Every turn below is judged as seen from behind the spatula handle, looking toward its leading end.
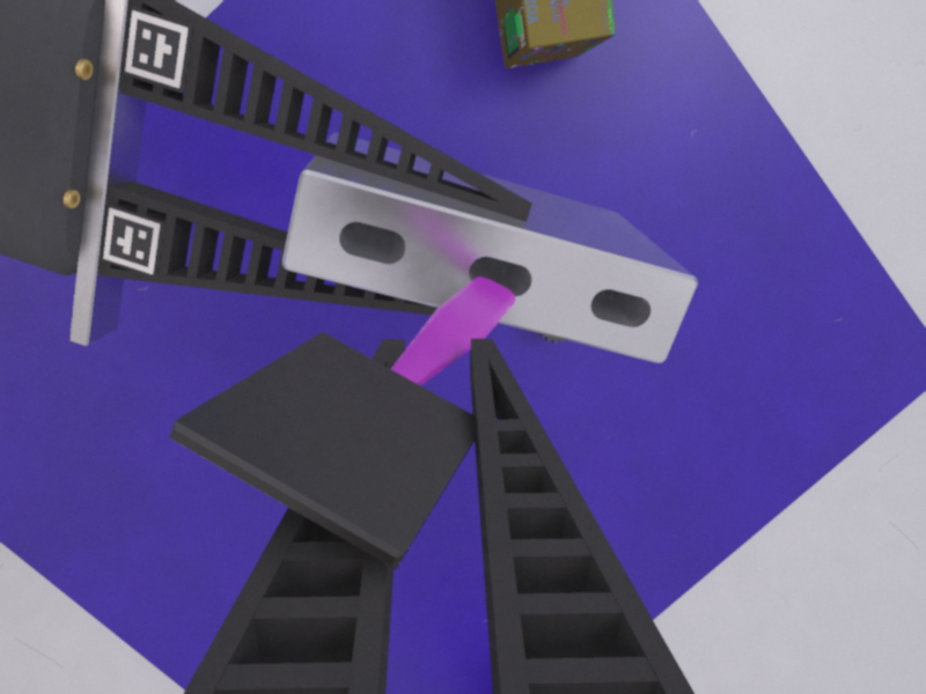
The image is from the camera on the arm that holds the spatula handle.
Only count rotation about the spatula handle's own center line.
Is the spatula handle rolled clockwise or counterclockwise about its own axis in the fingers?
Clockwise
